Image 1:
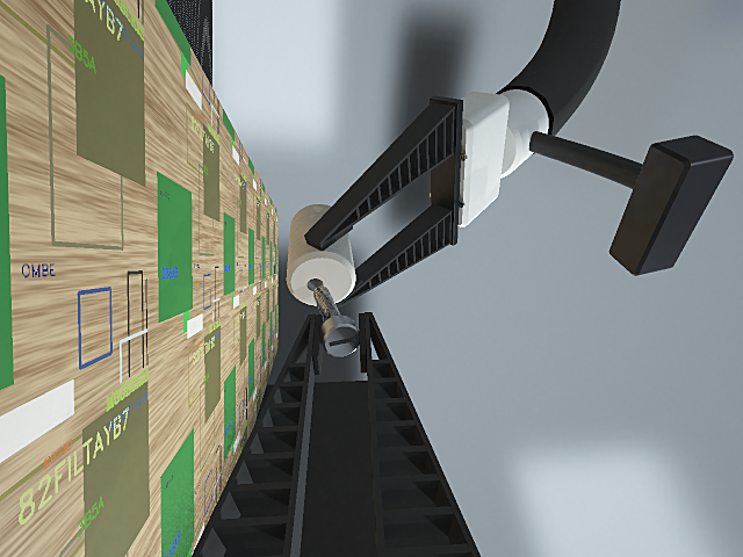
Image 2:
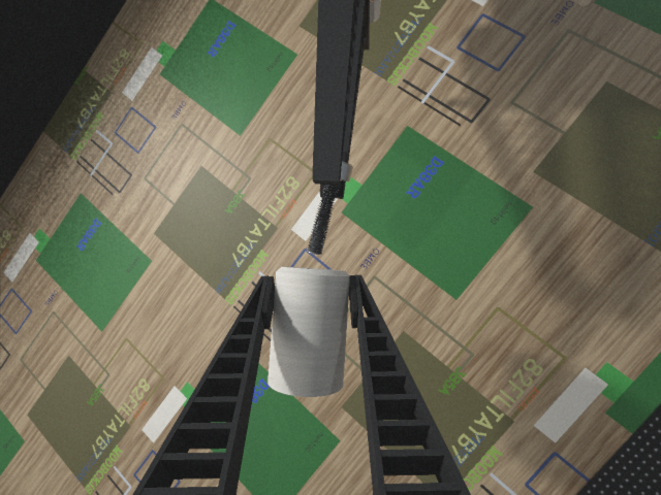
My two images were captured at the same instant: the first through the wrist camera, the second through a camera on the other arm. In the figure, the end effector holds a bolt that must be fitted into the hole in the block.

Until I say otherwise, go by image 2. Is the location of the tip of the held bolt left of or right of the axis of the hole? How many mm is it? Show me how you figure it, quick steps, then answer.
Tip at (314, 252), hole at (312, 268)
Gap along the axis ≈ 7.8 mm
Pushed straight in, it lands at (313, 268)
Its miss has a component of 0.6 px right
Scale that way ≈ 2.08 px/mm
Offset = 0.6 / 2.08 = 0.3 mm
So: right, 0.3 mm
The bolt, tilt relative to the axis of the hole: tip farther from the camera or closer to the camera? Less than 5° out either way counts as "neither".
farther
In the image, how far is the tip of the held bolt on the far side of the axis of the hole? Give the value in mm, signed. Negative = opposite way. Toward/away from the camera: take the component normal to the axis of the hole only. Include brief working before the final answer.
Image 2: tip at (314, 252), hole at (312, 268)
Image 1: tip at (321, 293), hole at (315, 285)
Let g be the gap along the axis, d the offset away from image 2's camera, and s the offset to the right in image 2
s ≈ 0.3 mm
In image 2 it looks 7.7 mm out along the axis: 1.0 g + 0.01 d = 7.7
In image 1 it looks 2.7 mm across the axis (right is positive): -0.97 d - 0.24 s = 2.7
Solving: g = 7.7 mm, d = -2.9 mm
So: -2.9
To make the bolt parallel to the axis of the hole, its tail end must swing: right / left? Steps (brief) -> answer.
Tip at (314, 252)
30 mm back along its center line: (330, 191)
If it were straight, that would be at (318, 190)
The difference has a component of 11.4 px right
At about 2.11 px/mm, that's 11.4 / 2.11 = 5.4 mm
Its tail end leans asin(5.4 / 30) = 10° that way, so its tip points left
So: left
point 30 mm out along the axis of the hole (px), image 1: (316, 326)
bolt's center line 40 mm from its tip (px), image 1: (340, 336)
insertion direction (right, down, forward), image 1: [-0.13, -0.60, 0.79]
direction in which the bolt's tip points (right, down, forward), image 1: [-0.30, -0.39, 0.87]
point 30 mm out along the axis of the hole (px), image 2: (316, 207)
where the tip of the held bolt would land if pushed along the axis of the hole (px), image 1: (320, 283)
